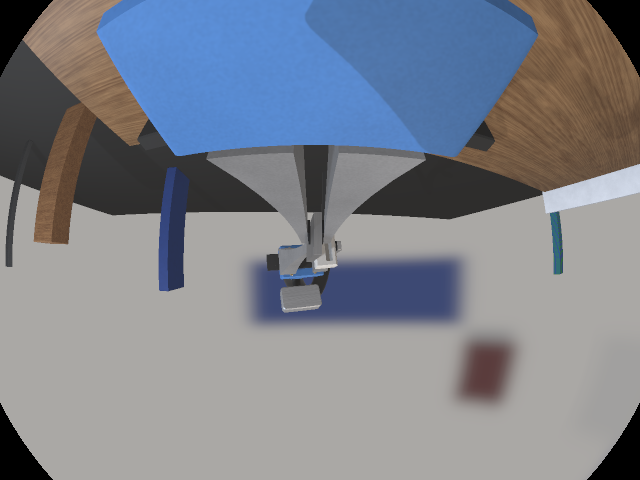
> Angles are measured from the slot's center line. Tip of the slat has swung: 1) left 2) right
1
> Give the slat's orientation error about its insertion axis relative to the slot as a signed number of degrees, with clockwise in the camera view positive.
6°
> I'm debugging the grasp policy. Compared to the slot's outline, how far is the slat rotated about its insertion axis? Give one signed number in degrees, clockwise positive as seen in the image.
6°
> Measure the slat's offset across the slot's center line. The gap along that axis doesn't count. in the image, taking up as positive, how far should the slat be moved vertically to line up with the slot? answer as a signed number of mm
+1.9 mm
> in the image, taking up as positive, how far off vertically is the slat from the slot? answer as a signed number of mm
-1.9 mm
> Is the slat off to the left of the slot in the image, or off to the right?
It's off to the left.
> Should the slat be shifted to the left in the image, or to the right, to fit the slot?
It should be shifted to the right.
